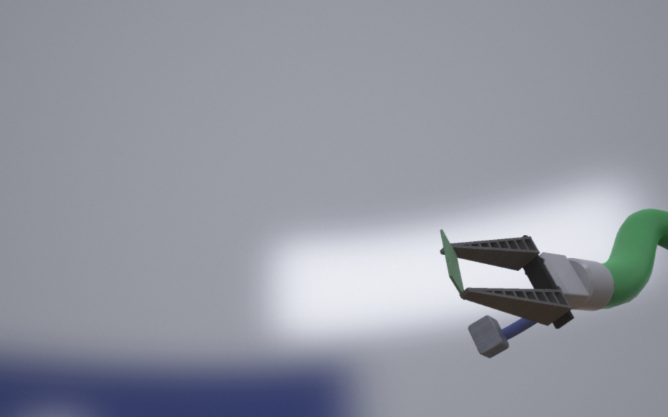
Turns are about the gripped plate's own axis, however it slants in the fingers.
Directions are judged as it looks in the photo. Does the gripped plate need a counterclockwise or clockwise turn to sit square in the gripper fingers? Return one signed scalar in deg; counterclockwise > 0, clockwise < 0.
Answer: 12

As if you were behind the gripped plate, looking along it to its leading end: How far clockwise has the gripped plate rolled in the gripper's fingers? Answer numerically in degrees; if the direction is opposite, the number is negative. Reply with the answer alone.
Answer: -12
